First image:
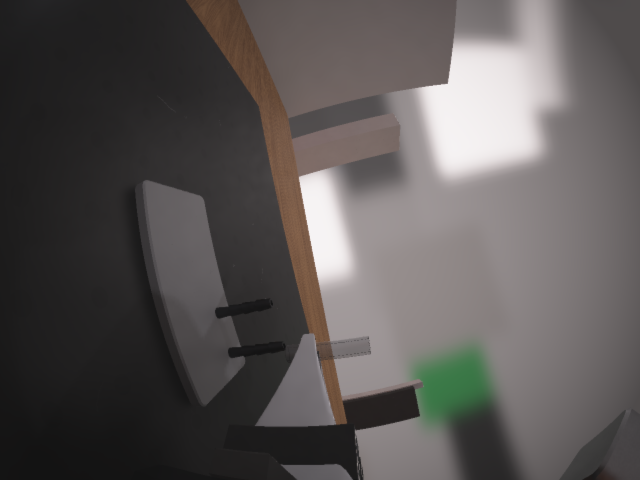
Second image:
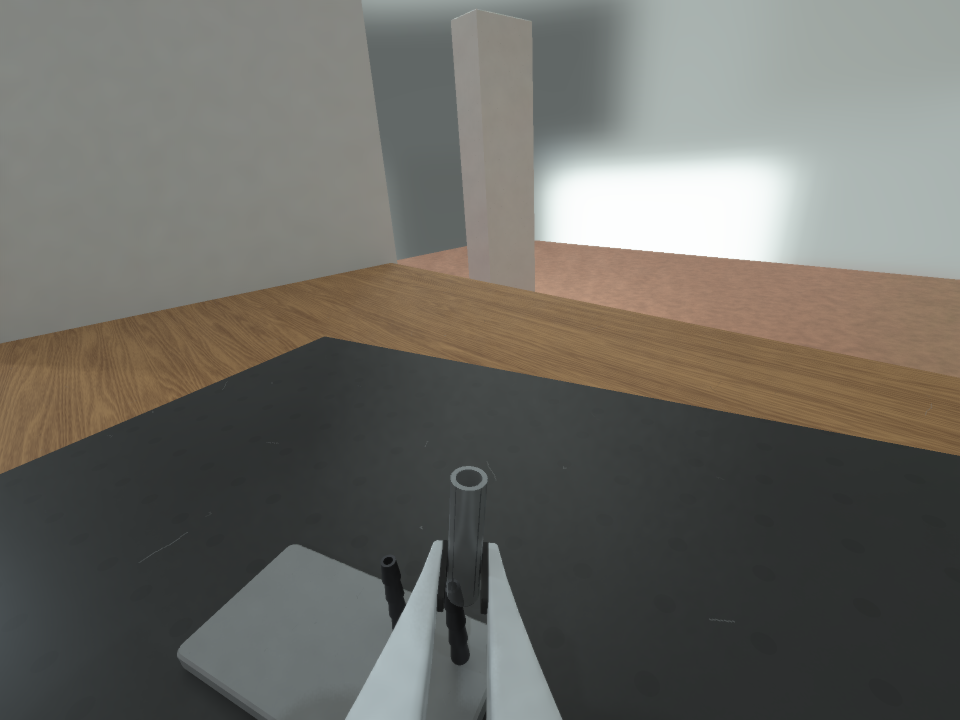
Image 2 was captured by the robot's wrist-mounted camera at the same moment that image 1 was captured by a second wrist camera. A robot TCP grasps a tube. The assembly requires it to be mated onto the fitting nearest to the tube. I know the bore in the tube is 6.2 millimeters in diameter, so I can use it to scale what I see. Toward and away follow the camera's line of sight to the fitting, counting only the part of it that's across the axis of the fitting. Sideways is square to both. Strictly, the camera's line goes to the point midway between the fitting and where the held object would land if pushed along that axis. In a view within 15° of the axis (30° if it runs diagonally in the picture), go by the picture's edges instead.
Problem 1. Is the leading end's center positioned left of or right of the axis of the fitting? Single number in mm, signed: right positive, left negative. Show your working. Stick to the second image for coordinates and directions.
Leading end at (463, 592), fitting at (451, 586)
Gap along the axis ≈ 0.6 mm
Pushed straight on, it lands at (463, 594)
Its miss has a component of 10.5 px right
Scale that way ≈ 3.71 px/mm
Offset = 10.5 / 3.71 = 2.8 mm
Final answer: 2.8
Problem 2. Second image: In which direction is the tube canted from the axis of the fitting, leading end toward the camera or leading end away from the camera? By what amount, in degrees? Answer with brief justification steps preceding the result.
Leading end at (463, 592)
30 mm back along its center line: (467, 506)
If it were straight, that would be at (453, 505)
The difference has a component of 2.1 px toward the camera
At about 2.92 px/mm, that's 2.1 / 2.92 = 0.7 mm
Its tail end leans asin(0.7 / 30) = 1° that way, so its leading end points away from the camera
Final answer: Away, 1°
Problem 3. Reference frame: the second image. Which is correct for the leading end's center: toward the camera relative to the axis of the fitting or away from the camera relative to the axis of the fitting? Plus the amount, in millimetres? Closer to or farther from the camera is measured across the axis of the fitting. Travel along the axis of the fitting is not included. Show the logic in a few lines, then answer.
The second image: leading end at (463, 592), fitting at (451, 586)
The first image: leading end at (287, 354), fitting at (284, 345)
Let g be the gap along the axis, d the offset away from the second image's camera, and s the offset to the right in the second image
s ≈ 2.8 mm
In the second image it looks -2.1 mm out along the axis: 0.64 g + 0.77 d - 0.01 s = -2.1
In the first image it looks 0.7 mm out along the axis: 0.94 g + 0.2 d + 0.27 s = 0.7
Solving: g = 0.6 mm, d = -3.2 mm
Final answer: Toward, 3.2 mm
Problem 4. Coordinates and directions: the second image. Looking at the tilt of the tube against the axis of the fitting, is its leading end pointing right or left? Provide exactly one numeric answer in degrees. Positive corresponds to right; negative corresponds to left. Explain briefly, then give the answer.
Leading end at (463, 592)
30 mm back along its center line: (467, 506)
If it were straight, that would be at (453, 505)
The difference has a component of 14.0 px right
At about 4.17 px/mm, that's 14.0 / 4.17 = 3.4 mm
Its tail end leans asin(3.4 / 30) = 7° that way, so its leading end points left
Final answer: -7
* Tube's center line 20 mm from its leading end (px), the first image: (329, 350)
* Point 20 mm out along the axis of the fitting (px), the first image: (325, 338)
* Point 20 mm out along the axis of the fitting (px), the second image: (444, 531)
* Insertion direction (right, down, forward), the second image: [0.06, 0.91, 0.40]
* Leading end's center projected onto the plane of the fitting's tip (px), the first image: (286, 354)
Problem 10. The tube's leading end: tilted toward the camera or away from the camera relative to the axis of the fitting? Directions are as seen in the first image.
Toward
